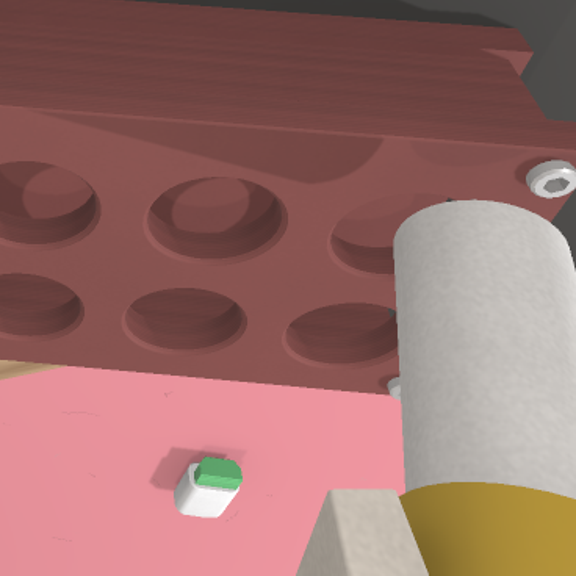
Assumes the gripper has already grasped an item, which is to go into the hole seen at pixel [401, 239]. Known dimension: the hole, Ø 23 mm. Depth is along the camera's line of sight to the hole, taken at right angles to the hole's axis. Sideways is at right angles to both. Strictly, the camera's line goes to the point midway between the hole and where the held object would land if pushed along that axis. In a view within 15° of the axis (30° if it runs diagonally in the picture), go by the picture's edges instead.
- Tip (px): (477, 246)
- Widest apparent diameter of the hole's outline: 144 px
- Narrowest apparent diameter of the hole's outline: 80 px
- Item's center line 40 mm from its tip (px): (522, 551)
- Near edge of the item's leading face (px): (461, 200)
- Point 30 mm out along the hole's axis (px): (469, 417)
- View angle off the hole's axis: 56 degrees
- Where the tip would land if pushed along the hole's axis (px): (443, 173)
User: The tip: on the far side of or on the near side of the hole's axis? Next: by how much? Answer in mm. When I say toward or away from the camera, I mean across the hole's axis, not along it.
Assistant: Near side, 14.3 mm
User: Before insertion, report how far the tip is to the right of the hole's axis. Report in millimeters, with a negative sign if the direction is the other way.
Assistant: 9.8
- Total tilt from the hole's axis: 15 degrees
